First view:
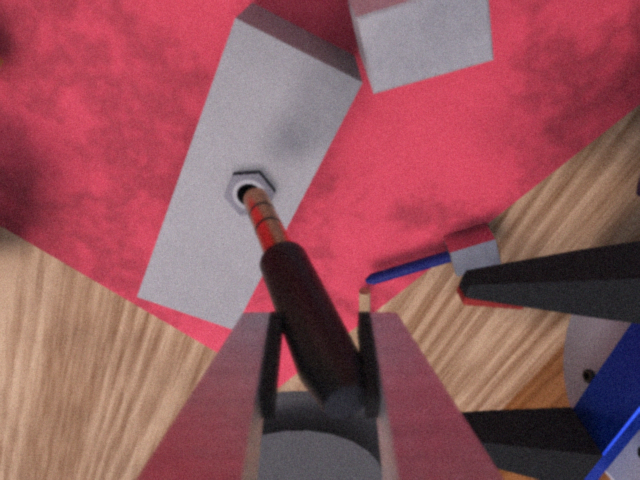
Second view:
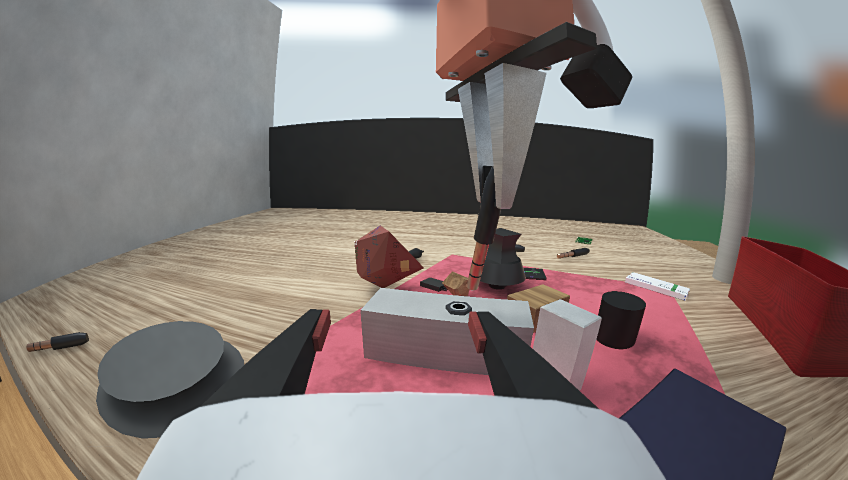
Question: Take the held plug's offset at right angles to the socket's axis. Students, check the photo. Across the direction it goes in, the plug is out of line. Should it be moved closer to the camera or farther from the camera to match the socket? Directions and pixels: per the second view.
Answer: Farther
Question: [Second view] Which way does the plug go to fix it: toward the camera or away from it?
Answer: Away from the camera, 1.1 mm.
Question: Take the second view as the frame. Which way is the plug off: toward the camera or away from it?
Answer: Toward the camera, 1.1 mm.
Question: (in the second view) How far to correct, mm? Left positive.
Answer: 6.3 mm
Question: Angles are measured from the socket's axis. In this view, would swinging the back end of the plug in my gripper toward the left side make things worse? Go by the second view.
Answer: No
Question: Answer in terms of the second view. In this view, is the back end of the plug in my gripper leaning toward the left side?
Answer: No
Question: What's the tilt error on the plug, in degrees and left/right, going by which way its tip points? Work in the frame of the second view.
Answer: 7° left
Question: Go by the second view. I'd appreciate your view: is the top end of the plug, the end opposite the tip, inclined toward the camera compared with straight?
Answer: Yes
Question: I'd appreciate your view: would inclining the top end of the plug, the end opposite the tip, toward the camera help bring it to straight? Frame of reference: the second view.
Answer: No
